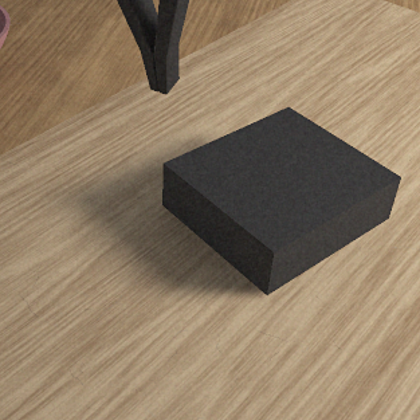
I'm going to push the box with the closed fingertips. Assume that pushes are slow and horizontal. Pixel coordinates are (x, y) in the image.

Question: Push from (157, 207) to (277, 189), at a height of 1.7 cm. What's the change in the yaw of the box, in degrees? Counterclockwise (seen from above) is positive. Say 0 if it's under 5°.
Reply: 0
